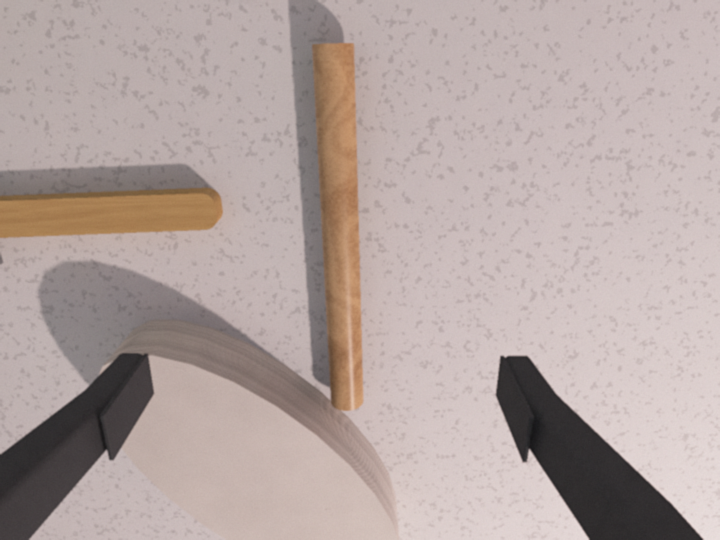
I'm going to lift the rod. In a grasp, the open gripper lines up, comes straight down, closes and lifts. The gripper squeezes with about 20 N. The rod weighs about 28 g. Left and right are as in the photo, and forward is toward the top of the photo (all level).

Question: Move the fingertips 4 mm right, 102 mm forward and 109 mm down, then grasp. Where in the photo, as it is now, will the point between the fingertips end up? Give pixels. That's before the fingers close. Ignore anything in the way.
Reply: (343, 35)

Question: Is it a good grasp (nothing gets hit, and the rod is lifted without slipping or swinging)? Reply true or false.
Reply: true

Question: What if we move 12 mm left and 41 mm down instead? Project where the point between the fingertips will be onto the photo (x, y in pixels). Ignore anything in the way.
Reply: (299, 315)

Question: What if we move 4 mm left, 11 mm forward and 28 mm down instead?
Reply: (316, 303)

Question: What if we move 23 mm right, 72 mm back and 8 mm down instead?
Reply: (392, 527)

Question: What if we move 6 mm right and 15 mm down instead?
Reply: (346, 350)
